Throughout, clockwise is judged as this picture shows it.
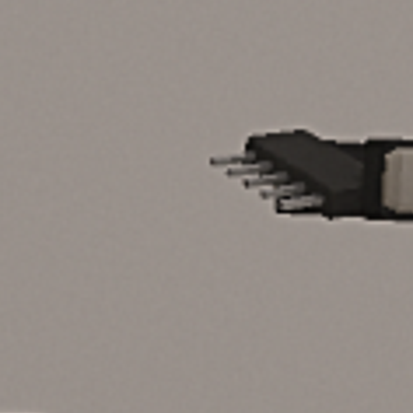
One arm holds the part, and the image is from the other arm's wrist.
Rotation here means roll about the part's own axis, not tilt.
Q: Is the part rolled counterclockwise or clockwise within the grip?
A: Clockwise
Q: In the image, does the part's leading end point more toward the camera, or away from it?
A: Toward
